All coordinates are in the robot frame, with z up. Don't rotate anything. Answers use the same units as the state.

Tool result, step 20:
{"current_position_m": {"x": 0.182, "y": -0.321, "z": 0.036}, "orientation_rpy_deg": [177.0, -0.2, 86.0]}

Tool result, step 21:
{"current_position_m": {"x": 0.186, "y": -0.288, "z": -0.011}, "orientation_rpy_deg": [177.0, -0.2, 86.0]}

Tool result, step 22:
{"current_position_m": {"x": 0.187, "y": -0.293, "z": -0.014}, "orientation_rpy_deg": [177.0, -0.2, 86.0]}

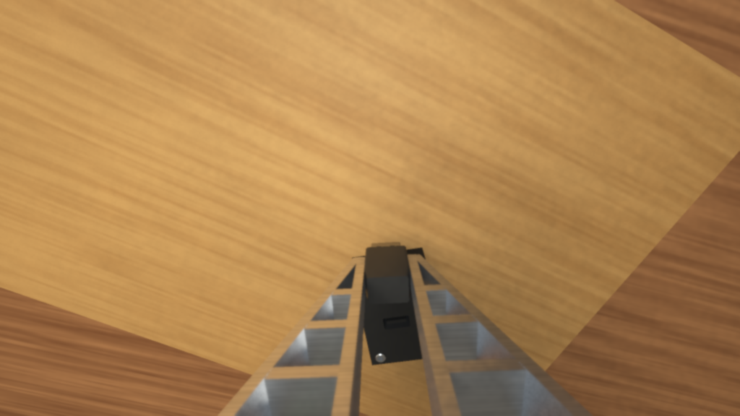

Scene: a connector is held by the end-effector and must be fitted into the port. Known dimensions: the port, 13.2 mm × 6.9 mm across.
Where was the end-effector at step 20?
{"x": 0.182, "y": -0.321, "z": 0.036}
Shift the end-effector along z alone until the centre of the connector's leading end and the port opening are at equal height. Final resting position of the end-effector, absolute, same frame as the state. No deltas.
{"x": 0.187, "y": -0.293, "z": -0.021}
